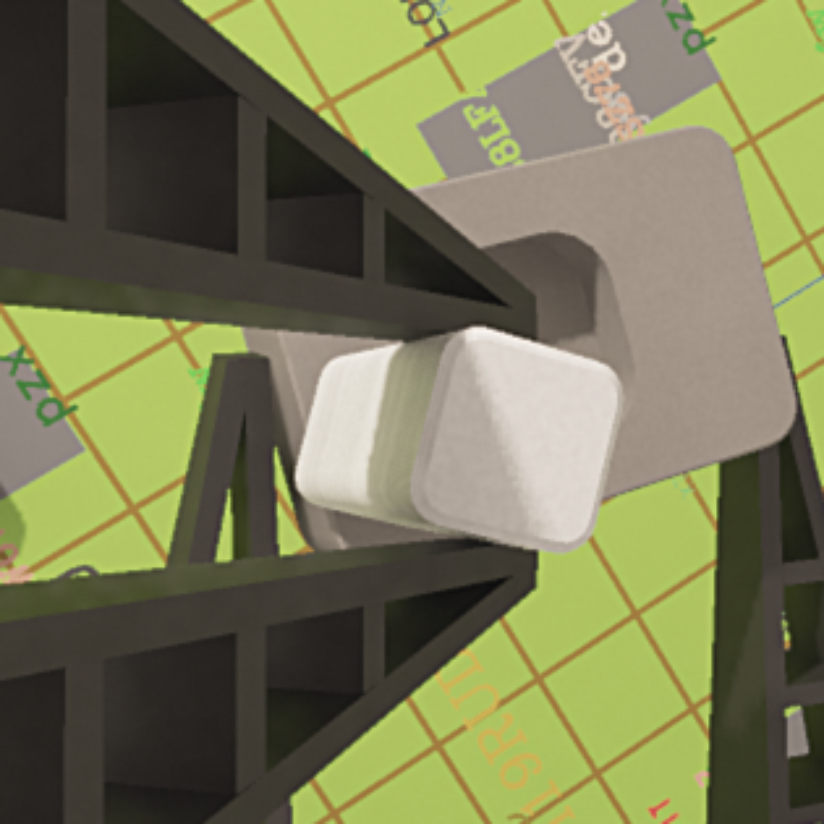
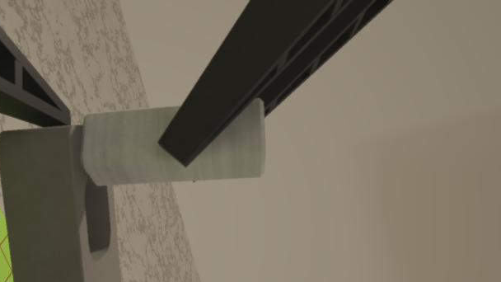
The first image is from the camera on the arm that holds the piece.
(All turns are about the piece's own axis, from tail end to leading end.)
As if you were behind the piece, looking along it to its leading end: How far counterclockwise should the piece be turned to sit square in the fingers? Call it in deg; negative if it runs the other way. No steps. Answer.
15
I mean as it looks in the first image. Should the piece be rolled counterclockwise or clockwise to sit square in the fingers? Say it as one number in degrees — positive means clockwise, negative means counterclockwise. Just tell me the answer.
-15
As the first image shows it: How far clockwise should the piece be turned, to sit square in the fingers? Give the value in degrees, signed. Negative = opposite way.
-15
